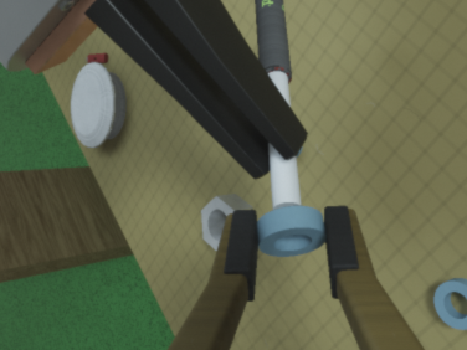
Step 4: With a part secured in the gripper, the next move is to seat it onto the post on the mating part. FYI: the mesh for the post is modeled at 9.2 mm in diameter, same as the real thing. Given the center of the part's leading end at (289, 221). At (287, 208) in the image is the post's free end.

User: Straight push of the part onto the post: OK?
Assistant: Not yet. Swing the part's rear end 3.3 degrees left, pivoting on its leading end. Then push it straight on.
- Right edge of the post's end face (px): (301, 207)
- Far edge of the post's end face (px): (287, 215)
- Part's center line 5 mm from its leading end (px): (291, 235)
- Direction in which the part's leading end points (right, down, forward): [-0.12, -0.79, 0.60]
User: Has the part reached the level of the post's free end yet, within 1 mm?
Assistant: No
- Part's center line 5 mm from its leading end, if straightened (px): (290, 235)
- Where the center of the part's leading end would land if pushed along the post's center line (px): (288, 208)
